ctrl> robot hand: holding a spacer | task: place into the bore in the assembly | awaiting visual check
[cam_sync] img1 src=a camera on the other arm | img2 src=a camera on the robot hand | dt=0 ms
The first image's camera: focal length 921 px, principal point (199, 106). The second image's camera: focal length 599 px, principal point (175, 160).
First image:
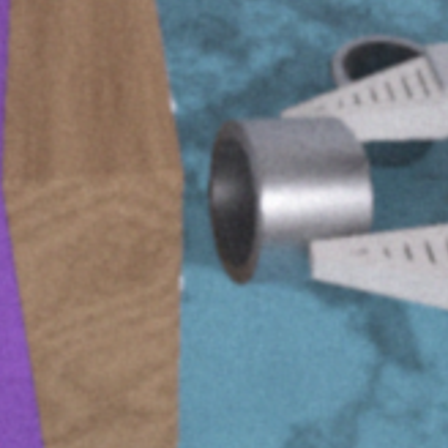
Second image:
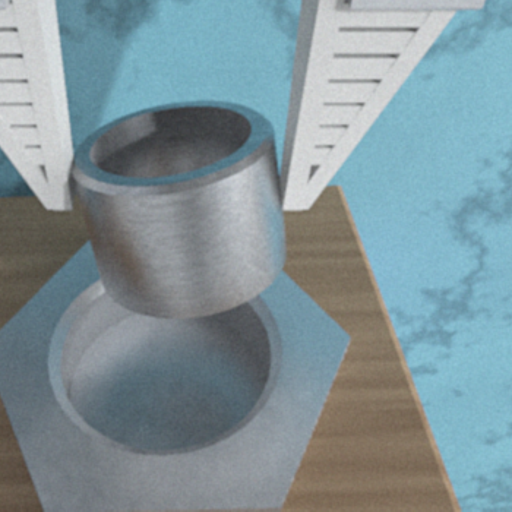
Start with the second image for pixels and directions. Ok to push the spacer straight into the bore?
Not yet. Swing the spacer's back end 6° to the right and 9° toward the viewer, pivoting on its leading end. Shift the spacer 6.4 mm to the left and 8.5 mm toward the viewer. Then guide it straight in.
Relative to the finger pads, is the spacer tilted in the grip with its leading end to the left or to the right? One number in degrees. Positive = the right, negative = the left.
+10
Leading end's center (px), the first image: (233, 201)
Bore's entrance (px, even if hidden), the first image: (162, 158)
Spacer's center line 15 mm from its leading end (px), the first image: (297, 198)
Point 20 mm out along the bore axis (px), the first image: (254, 152)
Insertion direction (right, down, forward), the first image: [-0.99, 0.07, -0.11]
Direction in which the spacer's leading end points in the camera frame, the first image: [-0.95, 0.03, -0.30]
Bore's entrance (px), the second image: (165, 342)
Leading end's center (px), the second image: (192, 254)
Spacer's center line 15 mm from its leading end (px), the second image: (179, 187)
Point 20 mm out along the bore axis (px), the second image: (158, 269)
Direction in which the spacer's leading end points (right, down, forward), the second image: [0.17, 0.88, 0.44]
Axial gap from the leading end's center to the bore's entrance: 14.9 mm
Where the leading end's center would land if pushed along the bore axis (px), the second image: (194, 306)
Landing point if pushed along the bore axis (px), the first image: (165, 207)
